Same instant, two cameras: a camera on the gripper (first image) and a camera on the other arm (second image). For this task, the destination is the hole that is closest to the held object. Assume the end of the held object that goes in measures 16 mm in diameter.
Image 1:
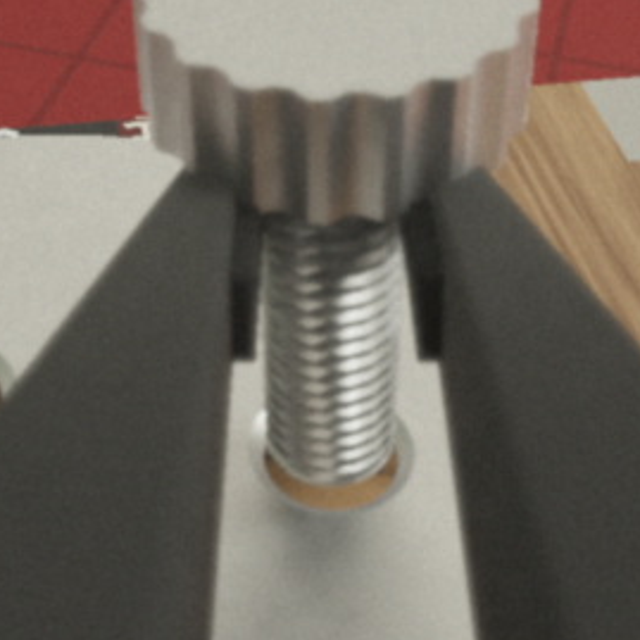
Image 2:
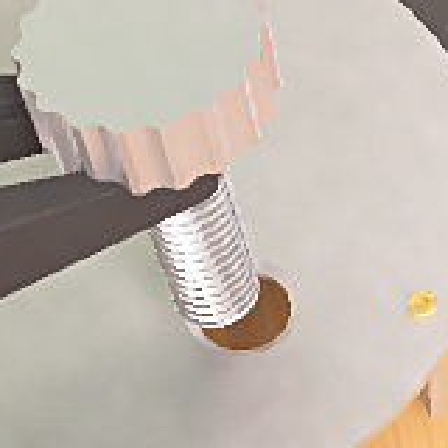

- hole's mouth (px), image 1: (331, 448)
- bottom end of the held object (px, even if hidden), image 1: (329, 437)
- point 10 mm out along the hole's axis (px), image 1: (336, 392)
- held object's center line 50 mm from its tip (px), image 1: (333, 114)
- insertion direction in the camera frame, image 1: [-0.05, 0.81, 0.58]
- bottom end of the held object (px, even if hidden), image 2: (216, 292)
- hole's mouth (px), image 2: (243, 306)
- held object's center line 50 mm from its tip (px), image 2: (161, 108)
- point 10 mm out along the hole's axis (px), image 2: (238, 274)
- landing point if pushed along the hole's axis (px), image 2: (220, 314)
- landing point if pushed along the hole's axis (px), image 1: (326, 475)
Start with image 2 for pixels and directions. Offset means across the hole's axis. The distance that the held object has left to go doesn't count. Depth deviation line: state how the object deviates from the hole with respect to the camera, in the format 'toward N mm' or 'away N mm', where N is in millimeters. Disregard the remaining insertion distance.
toward 0.8 mm
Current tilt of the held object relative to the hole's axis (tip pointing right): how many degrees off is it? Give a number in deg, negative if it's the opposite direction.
+4
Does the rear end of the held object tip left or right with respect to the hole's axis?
left
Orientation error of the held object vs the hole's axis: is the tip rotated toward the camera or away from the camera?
toward
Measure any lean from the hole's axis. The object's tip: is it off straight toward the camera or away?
Toward, by 2°.
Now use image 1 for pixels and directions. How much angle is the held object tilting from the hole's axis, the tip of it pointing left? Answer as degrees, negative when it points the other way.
-3
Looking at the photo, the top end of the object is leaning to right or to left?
left
